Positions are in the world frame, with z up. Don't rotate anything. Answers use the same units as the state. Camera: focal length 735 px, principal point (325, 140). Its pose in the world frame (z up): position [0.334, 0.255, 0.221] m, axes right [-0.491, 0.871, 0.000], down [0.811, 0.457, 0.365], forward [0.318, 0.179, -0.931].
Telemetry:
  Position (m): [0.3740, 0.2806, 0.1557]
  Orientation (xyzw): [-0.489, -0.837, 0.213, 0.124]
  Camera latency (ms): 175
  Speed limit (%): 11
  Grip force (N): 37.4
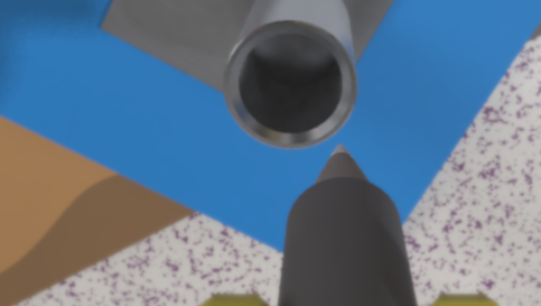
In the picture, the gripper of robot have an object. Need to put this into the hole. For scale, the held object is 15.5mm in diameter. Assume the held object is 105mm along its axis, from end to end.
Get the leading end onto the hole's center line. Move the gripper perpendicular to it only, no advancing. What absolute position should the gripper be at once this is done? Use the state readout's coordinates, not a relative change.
[0.3801, 0.2722, 0.1557]

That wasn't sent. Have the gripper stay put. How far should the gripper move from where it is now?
[0.0000, 0.0000, 0.0000]
